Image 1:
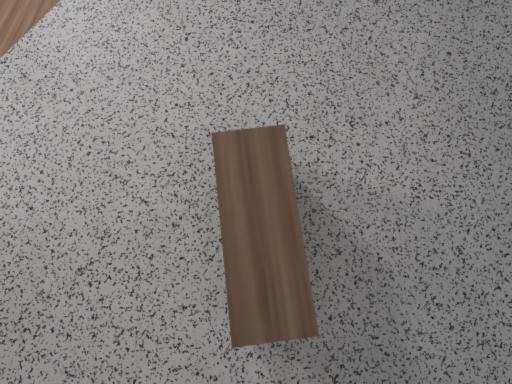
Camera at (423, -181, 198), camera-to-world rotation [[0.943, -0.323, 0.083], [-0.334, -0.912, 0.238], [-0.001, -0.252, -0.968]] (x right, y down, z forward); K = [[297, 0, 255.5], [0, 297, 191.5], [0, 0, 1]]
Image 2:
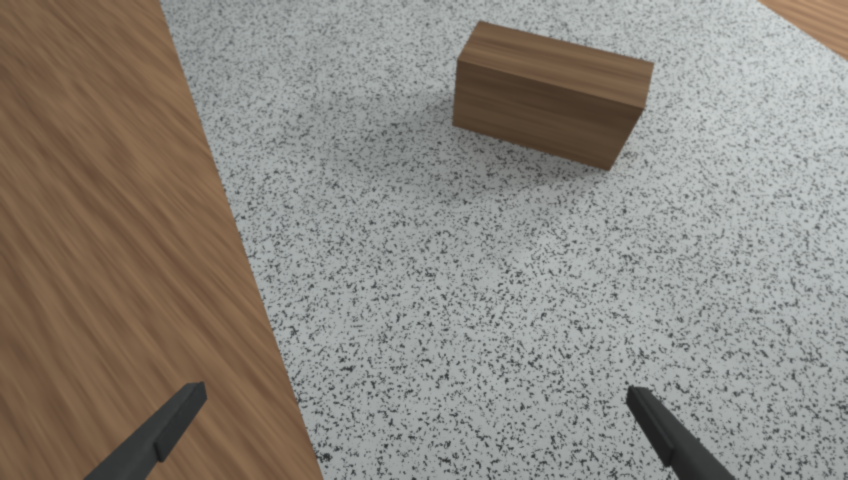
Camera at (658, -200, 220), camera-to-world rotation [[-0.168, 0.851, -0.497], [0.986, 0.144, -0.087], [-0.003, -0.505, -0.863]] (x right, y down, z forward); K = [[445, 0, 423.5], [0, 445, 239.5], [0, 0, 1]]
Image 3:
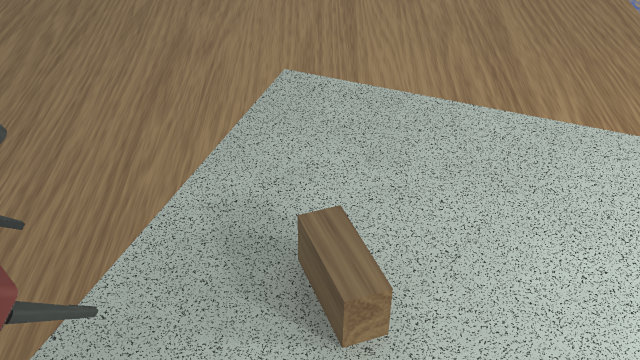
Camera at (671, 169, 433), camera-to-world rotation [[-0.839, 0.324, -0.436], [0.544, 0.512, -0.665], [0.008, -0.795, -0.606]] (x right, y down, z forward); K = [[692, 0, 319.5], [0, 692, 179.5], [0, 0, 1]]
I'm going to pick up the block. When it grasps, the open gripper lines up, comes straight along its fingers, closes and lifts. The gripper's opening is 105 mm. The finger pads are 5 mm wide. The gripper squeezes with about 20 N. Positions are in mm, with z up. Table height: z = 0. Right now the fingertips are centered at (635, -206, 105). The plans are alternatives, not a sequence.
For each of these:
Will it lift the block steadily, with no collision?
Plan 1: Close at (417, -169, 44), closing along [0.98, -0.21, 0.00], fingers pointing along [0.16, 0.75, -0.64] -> Yes
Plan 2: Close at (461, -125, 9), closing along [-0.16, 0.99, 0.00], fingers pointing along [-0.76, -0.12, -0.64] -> No
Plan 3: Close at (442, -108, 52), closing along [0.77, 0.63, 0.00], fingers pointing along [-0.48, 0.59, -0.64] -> No
